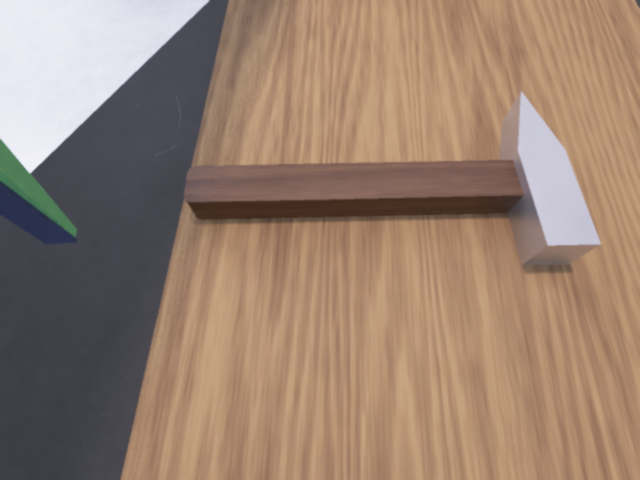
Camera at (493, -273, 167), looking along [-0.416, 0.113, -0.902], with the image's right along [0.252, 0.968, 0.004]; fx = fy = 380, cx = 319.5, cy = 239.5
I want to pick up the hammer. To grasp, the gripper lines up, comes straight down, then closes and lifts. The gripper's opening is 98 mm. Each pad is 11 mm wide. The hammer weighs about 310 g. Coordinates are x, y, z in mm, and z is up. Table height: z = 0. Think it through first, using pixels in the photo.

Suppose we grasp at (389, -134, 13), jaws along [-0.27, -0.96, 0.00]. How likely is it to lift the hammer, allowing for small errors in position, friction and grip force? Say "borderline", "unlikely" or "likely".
Open fingertips: (431, 131) and (620, 134)
Their height above the table: 13 mm
Way in: clear.
The fingers overlap it by 10 mm from their tips.
Width at the pads: 14 mm
Once gripped, the pads press on it about 15° from head-on.
Weight: about 310 g
Center of mass: (517, 188), 34 mm horizontally from the middle of where it's gripped
The pads can hold that.
Answer: likely
